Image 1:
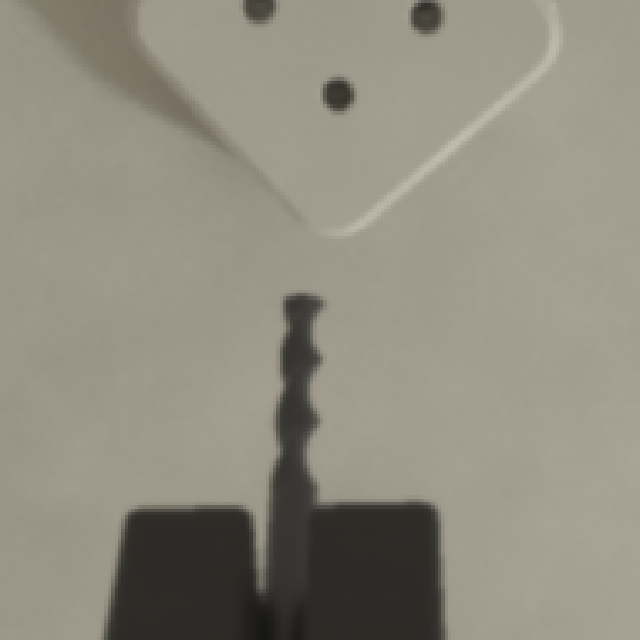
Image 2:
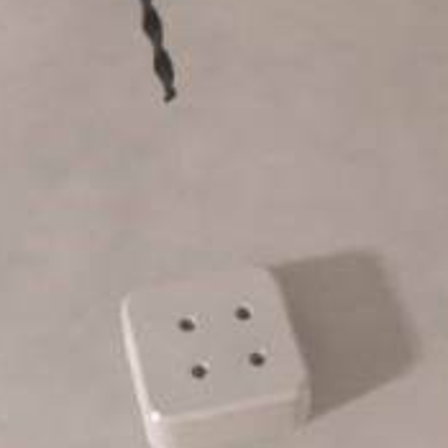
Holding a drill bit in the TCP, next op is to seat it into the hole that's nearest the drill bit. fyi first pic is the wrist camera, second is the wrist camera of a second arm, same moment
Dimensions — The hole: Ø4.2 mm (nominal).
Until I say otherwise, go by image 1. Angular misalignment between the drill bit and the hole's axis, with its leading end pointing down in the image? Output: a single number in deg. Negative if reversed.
-10
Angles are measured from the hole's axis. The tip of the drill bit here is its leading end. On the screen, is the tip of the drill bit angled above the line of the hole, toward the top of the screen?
Yes
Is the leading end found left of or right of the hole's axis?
left
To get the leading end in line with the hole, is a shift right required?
yes
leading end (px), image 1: [304, 302]
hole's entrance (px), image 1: [337, 95]
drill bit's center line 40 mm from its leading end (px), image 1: [289, 567]
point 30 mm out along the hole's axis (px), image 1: [333, 162]
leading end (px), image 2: [170, 96]
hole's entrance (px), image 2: [187, 323]
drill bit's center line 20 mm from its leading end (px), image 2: [148, 13]
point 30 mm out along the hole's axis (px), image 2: [180, 246]
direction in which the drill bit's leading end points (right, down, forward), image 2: [0.15, 0.65, 0.74]
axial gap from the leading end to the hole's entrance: 74.5 mm
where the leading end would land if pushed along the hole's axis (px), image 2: [189, 317]
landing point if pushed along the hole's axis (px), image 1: [321, 98]
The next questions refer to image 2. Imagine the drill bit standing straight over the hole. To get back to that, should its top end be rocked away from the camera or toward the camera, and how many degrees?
Toward the camera, 5 degrees.
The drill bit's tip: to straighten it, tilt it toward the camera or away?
Away, by 5°.
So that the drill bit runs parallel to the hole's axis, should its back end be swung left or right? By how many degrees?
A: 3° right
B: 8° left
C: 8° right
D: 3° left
C
